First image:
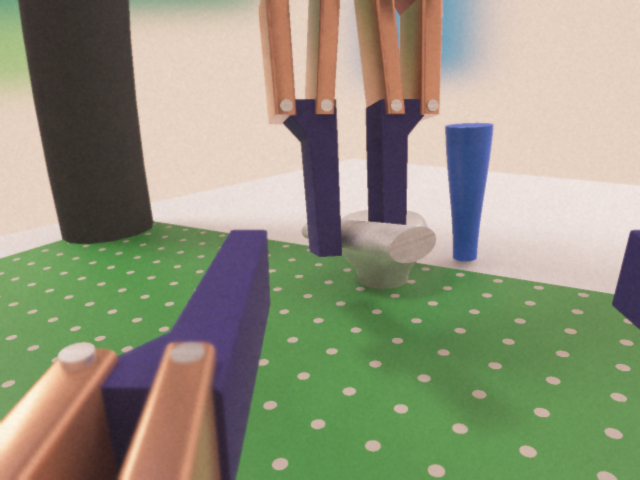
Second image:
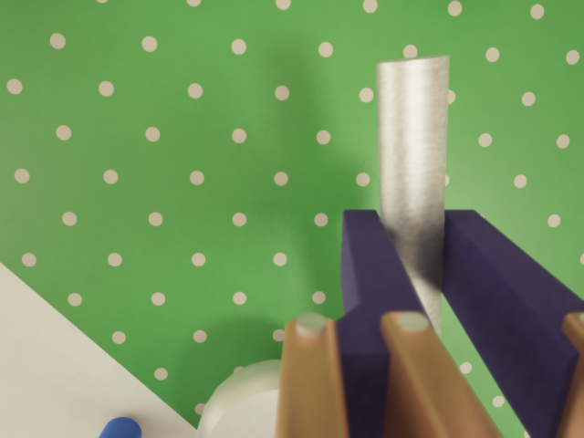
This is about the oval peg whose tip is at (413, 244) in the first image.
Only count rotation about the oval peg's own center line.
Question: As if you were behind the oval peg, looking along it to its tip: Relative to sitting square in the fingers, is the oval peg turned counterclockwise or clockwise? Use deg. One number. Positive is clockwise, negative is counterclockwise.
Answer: 16
